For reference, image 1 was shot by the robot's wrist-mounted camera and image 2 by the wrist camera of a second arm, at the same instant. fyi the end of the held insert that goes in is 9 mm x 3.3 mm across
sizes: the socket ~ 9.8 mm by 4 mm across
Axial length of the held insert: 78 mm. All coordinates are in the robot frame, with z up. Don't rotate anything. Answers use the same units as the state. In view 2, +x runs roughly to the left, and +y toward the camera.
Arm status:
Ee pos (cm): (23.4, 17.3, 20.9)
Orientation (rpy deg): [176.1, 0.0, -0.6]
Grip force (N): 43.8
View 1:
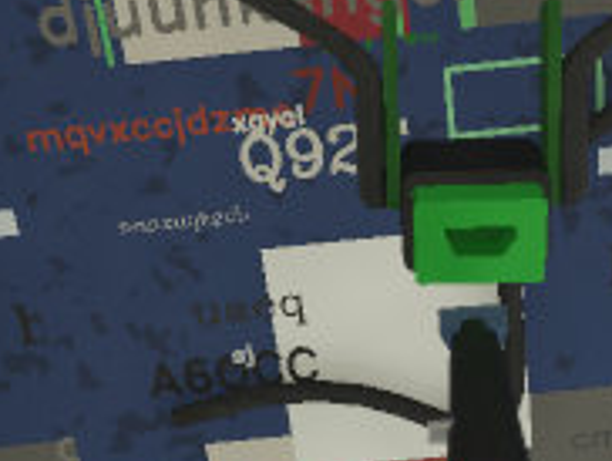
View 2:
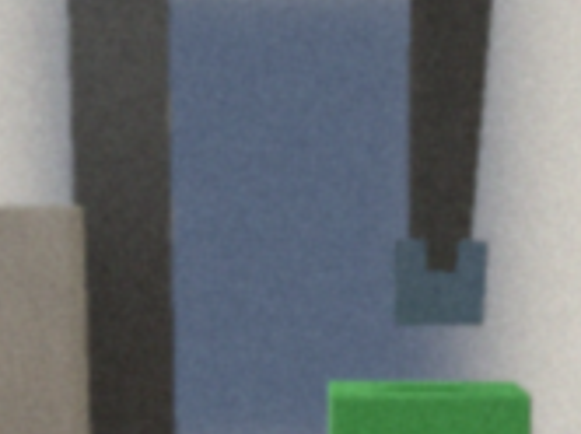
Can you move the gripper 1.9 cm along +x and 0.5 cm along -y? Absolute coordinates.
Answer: (25.3, 16.8, 20.9)

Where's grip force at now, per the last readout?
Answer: 43.8 N
